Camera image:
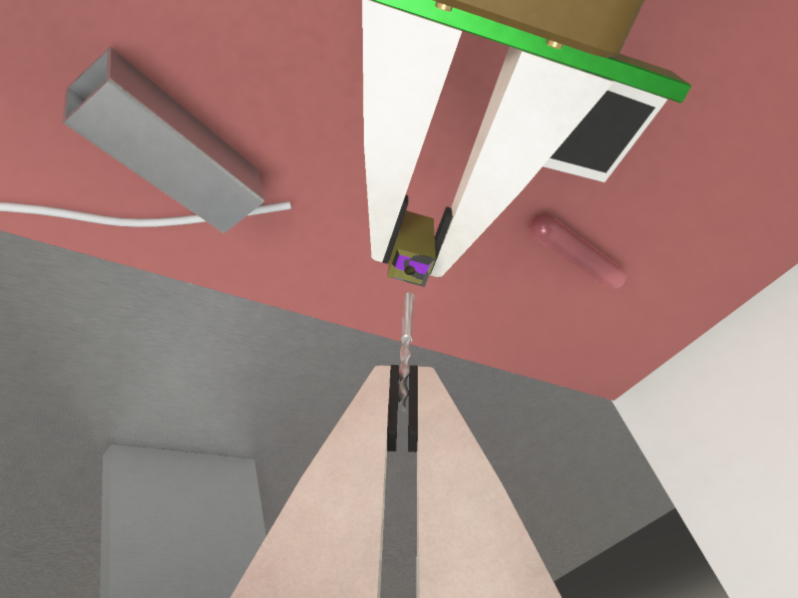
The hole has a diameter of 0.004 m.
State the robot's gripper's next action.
It's lined up and straight, so push it straight in.
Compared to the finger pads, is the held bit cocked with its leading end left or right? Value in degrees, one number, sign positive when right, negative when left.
1
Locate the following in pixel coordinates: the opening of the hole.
[409, 270]
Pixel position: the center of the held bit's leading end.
[409, 295]
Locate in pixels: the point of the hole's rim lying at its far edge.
[409, 275]
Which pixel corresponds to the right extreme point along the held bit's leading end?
[414, 296]
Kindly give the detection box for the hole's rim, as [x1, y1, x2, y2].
[404, 265, 415, 275]
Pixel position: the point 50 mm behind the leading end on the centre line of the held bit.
[402, 399]
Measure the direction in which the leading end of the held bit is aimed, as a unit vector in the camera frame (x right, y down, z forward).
[0.05, -0.56, 0.83]
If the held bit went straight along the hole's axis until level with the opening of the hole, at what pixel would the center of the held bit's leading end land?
[409, 271]
